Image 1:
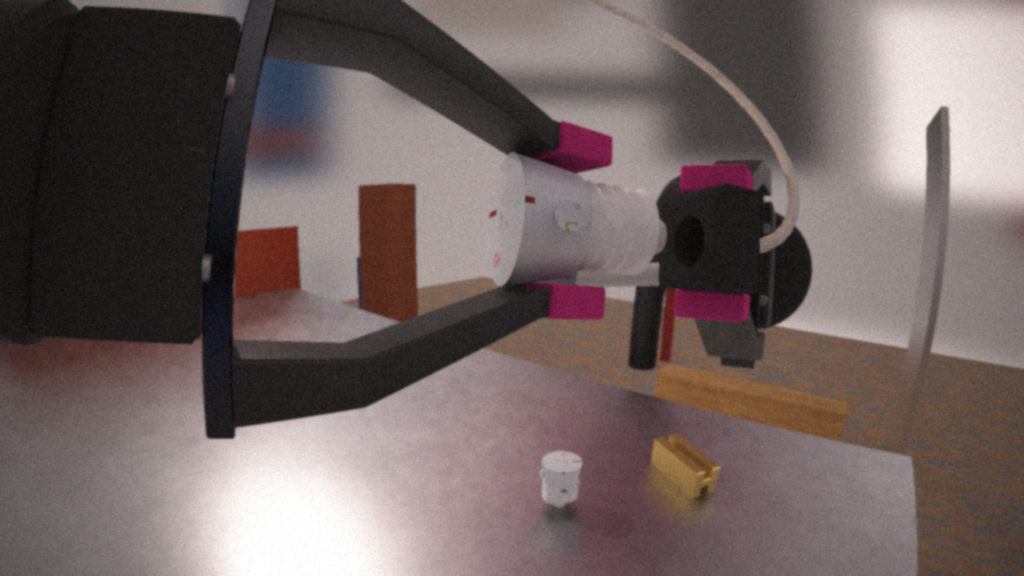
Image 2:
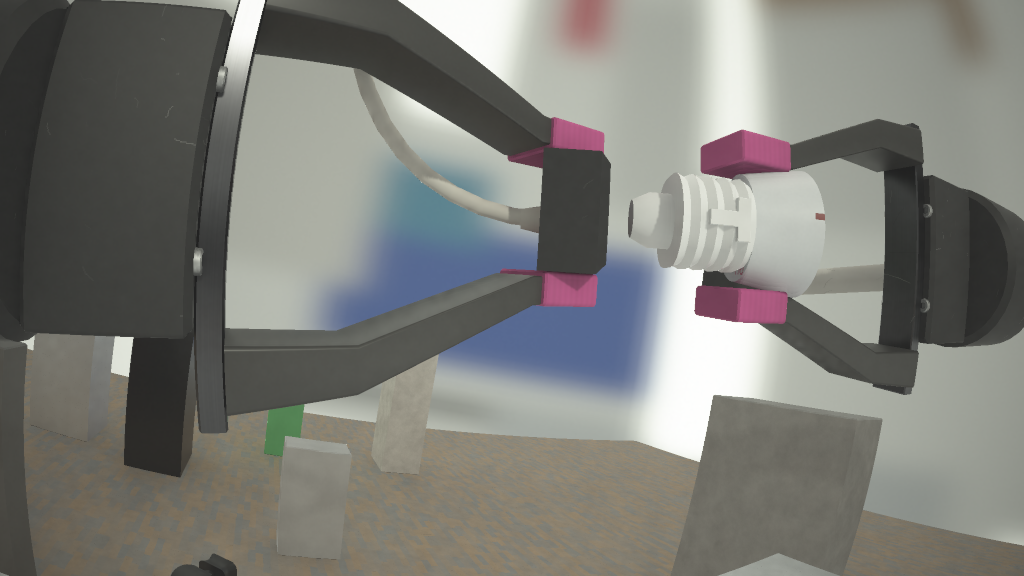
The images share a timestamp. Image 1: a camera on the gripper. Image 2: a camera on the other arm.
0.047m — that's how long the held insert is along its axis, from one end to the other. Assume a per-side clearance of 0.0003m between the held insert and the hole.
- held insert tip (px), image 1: (657, 236)
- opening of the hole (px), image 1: (688, 241)
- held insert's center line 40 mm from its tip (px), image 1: (530, 221)
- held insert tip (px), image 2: (630, 218)
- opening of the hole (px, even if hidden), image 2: (603, 223)
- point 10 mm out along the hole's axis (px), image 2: (639, 226)
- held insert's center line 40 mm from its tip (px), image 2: (771, 231)
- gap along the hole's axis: 6.5 mm
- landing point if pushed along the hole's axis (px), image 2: (605, 216)
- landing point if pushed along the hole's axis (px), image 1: (674, 238)

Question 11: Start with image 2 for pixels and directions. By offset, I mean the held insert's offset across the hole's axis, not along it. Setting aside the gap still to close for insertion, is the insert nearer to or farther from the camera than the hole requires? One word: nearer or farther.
nearer

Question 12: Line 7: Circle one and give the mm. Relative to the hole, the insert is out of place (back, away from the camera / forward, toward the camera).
Forward, toward the camera, 6.9 mm

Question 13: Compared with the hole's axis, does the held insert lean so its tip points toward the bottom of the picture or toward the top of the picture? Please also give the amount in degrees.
0 degrees
